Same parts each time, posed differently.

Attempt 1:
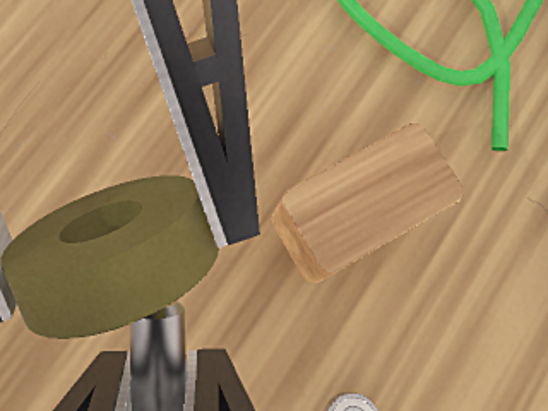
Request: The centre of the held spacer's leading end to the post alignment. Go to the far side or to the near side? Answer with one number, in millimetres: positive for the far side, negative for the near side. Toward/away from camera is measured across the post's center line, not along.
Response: 8
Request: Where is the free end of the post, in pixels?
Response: (156, 302)

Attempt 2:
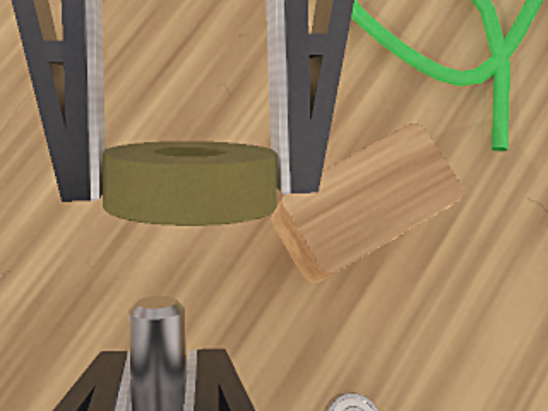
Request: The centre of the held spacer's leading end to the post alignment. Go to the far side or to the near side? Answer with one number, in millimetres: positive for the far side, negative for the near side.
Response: -11
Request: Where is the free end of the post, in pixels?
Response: (156, 302)

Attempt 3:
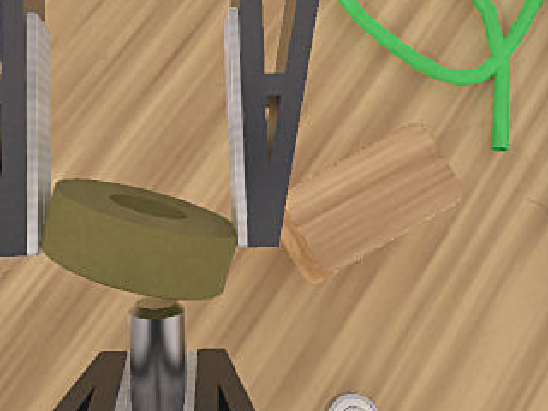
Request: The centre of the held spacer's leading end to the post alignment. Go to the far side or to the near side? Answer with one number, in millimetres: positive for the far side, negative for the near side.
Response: -1
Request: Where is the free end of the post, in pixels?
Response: (156, 302)

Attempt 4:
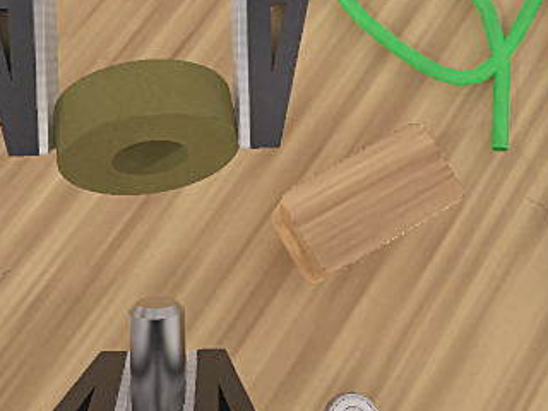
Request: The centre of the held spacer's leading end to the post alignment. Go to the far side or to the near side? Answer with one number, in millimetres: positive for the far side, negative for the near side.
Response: -5
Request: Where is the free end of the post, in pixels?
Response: (156, 302)

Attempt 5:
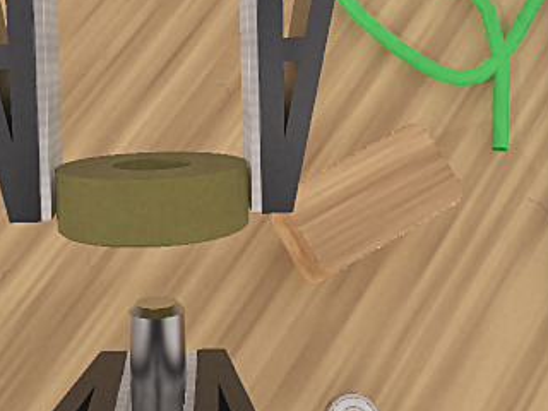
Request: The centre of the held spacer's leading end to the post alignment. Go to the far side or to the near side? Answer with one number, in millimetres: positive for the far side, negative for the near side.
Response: 0
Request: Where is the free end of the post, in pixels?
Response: (156, 302)

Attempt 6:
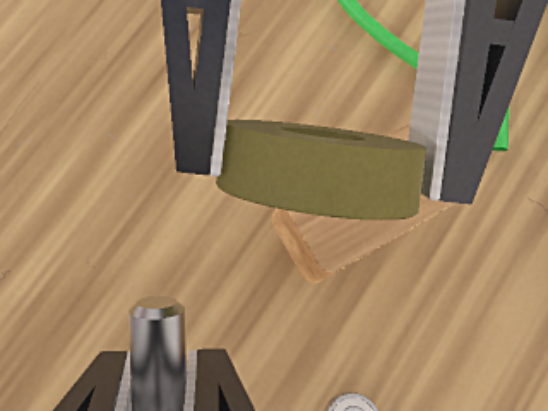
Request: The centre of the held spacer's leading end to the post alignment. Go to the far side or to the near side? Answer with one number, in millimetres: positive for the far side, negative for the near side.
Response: 6
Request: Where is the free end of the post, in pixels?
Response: (156, 302)

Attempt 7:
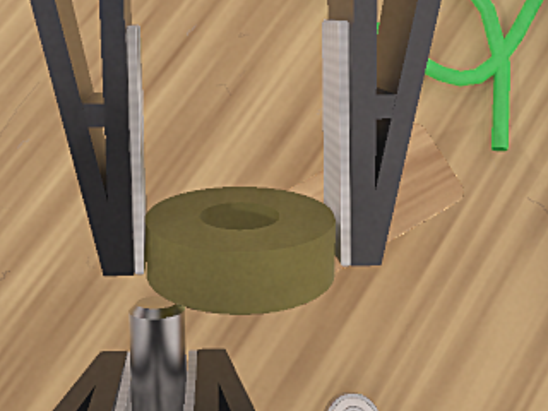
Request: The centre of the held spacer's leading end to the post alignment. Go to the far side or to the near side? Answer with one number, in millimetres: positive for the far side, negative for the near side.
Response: -1
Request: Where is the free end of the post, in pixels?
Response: (156, 302)

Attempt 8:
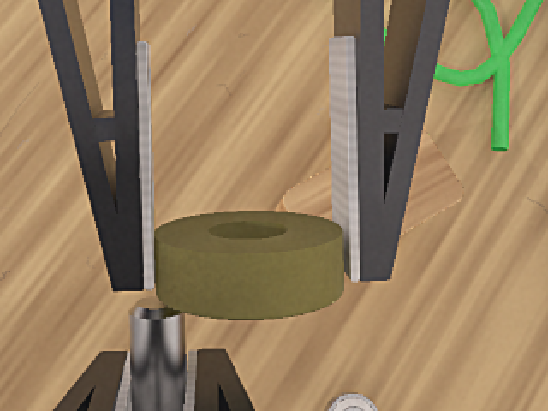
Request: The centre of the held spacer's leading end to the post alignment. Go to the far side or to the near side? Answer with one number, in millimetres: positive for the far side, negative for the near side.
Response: -1
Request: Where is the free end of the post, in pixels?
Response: (156, 302)
